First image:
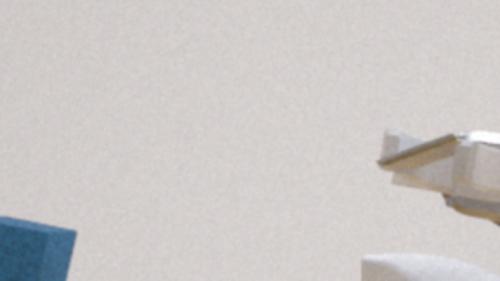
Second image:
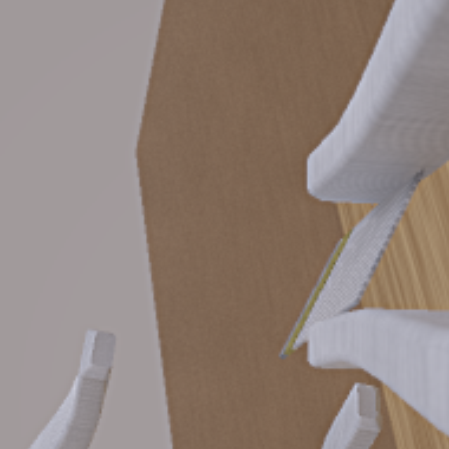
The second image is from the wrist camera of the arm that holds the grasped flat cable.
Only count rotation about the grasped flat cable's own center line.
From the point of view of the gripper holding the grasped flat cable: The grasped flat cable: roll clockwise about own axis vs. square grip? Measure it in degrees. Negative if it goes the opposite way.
29

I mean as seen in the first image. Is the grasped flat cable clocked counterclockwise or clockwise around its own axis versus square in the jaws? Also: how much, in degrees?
Counterclockwise, 29°

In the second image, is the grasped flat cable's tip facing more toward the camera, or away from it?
Away
